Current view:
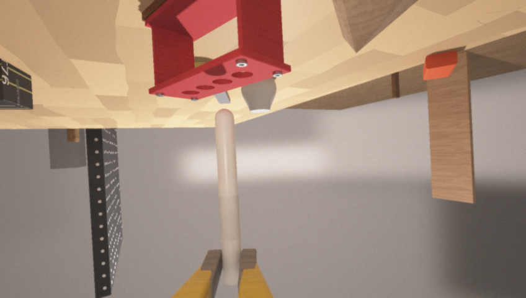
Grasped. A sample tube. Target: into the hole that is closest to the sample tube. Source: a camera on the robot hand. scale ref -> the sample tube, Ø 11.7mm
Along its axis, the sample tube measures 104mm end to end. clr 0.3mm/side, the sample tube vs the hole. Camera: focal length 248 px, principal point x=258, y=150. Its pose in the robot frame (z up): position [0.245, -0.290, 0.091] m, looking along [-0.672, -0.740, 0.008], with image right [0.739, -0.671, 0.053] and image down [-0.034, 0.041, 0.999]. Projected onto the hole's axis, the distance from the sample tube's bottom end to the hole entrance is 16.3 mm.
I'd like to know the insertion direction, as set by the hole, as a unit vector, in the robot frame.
[0.00, 0.00, -1.00]
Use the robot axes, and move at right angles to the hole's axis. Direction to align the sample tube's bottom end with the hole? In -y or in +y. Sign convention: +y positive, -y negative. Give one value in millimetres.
0.1
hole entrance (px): x=222, y=81
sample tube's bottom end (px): x=224, y=108
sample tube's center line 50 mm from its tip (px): x=228, y=191
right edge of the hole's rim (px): x=232, y=81
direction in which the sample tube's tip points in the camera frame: [-0.05, -1.00, -0.01]
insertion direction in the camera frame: [-0.05, -1.00, -0.01]
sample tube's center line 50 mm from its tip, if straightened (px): x=228, y=191
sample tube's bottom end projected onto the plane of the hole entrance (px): x=222, y=81
